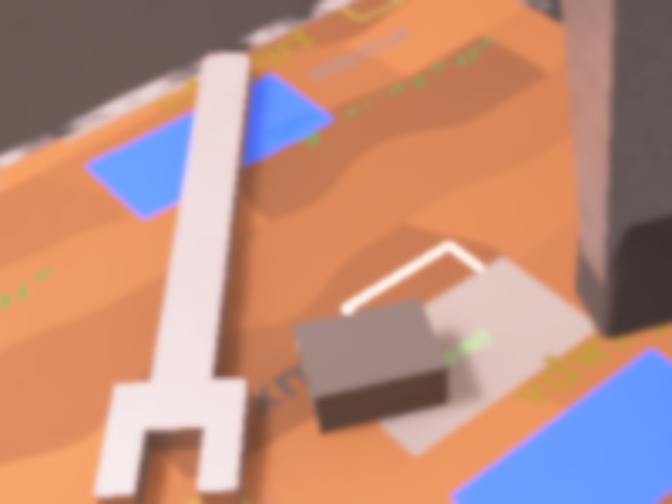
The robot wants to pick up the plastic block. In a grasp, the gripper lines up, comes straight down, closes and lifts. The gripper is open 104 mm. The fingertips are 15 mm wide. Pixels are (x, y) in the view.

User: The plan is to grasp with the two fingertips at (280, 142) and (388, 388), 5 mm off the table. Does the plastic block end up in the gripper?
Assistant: No
